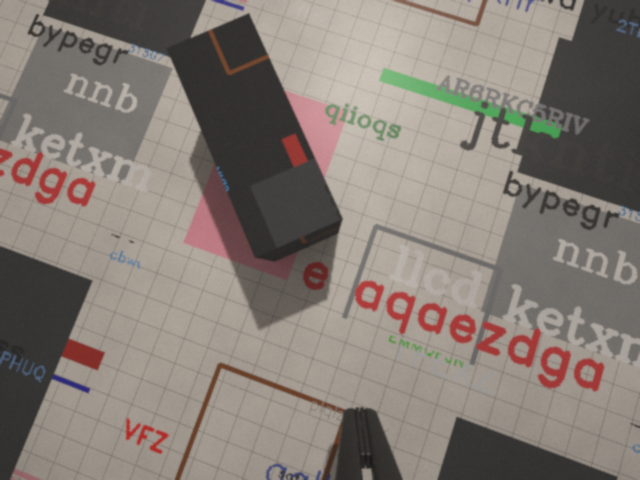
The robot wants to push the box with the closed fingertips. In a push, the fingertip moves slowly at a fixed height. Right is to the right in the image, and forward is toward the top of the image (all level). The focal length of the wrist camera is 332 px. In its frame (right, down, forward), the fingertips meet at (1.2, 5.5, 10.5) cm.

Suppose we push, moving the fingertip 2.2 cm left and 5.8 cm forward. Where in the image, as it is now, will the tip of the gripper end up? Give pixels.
(290, 231)

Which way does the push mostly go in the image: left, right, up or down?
up

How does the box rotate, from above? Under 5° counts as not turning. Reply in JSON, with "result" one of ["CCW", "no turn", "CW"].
{"result": "no turn"}

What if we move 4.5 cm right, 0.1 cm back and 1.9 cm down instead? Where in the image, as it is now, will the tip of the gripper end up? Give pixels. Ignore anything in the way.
(475, 394)

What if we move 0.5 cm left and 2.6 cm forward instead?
(341, 330)

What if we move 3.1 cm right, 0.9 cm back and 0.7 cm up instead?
(469, 457)

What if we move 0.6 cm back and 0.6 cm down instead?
(357, 422)
